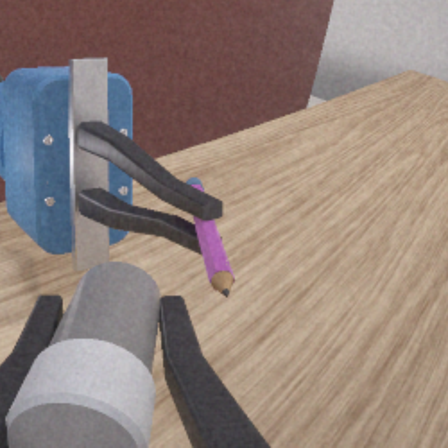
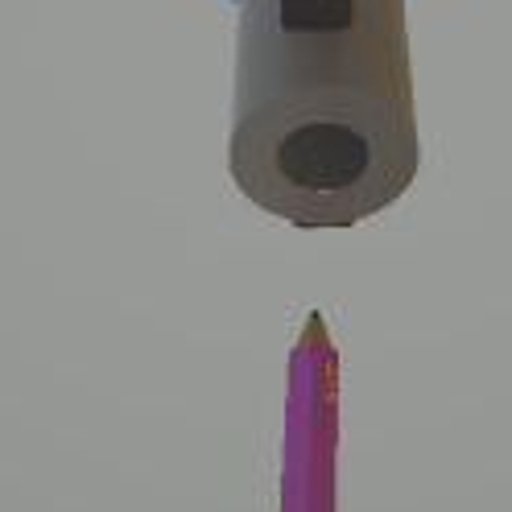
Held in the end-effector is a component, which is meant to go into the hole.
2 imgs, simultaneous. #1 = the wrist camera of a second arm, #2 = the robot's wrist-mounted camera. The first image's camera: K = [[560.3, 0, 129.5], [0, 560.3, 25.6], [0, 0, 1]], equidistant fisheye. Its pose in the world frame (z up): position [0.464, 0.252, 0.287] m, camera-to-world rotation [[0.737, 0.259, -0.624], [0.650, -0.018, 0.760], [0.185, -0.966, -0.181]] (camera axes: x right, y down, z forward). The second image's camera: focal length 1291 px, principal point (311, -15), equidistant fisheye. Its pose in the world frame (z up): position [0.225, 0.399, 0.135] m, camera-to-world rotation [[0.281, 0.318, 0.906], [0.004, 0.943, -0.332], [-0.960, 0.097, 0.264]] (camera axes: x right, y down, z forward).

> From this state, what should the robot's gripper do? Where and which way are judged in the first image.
Tilt the component's back end 5° to the right, pivoting on its leading end. Move the component 31.6 mm to the left and 3.8 mm away from the viewer. Then push it straight in.
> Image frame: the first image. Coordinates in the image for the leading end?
(226, 296)
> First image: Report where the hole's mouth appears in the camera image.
(118, 299)
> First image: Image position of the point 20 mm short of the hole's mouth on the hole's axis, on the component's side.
(126, 272)
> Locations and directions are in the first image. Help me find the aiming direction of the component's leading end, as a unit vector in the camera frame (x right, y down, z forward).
[-0.02, 0.03, -1.00]
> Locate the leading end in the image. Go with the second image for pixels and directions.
(315, 311)
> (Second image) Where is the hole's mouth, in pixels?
(323, 159)
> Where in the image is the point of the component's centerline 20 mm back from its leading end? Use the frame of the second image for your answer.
(312, 412)
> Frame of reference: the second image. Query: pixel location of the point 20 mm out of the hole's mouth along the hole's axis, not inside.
(325, 272)
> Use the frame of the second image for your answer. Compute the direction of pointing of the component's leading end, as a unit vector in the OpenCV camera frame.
[0.03, -0.52, 0.86]
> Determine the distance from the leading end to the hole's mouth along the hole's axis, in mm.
0.2
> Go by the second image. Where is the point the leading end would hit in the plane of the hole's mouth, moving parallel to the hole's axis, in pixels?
(315, 310)
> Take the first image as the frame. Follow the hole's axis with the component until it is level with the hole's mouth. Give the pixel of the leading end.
(226, 296)
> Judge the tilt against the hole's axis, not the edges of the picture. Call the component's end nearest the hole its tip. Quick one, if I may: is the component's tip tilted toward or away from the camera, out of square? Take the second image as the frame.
Away
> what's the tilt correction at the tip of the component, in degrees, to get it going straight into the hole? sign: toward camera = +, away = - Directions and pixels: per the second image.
+5°
